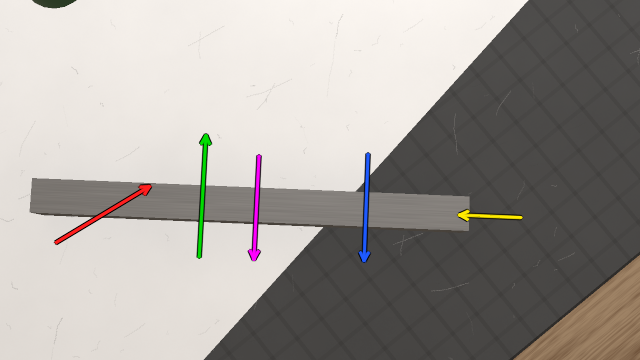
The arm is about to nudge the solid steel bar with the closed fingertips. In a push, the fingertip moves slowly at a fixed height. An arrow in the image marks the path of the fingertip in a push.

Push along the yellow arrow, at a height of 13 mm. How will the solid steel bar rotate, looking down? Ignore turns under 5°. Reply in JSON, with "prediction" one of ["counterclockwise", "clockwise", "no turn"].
{"prediction": "no turn"}
